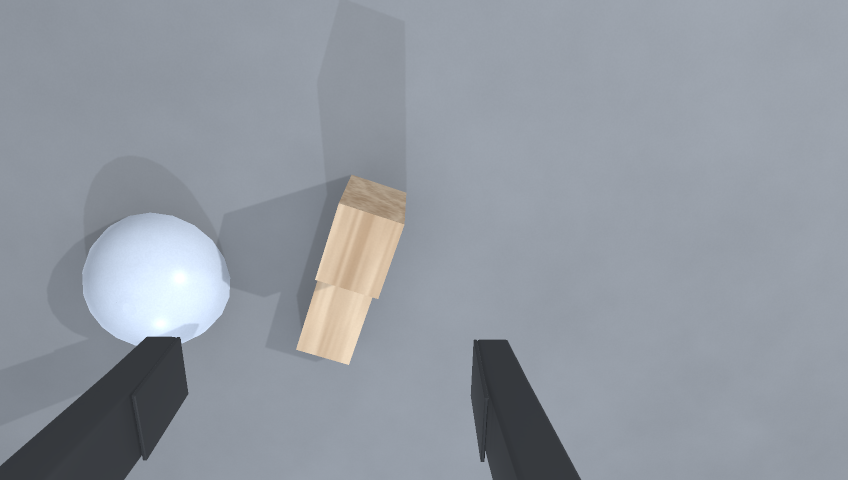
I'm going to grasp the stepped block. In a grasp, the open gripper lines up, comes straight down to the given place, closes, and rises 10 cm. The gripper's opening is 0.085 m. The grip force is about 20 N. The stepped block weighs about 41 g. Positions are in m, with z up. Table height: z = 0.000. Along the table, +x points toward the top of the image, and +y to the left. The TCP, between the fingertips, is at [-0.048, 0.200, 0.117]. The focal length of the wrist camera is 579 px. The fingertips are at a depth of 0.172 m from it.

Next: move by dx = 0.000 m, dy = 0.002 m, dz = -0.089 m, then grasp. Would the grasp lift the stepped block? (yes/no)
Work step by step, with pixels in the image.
Open fingertips: [256, 256] and [449, 259]
Their height above the table: 0.028 m
Way in: clear.
The fingers overlap it by 0.020 m from their tips.
Width at the pads: 0.031 m
Once gripped, the pads press on it about 5° from head-on.
Weight: about 41 g
Center of mass: [355, 258], 0.004 m horizontally from the middle of where it's gripped
The pads can hold that.
Answer: yes
